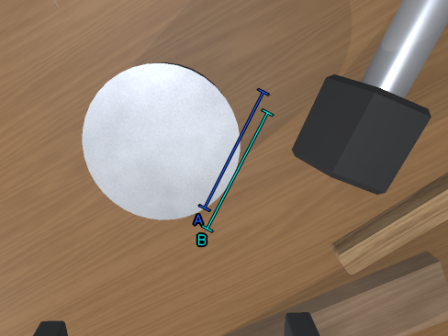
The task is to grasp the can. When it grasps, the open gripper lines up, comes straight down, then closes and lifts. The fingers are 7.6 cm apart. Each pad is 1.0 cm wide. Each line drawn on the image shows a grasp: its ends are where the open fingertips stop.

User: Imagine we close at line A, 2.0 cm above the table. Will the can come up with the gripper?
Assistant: No
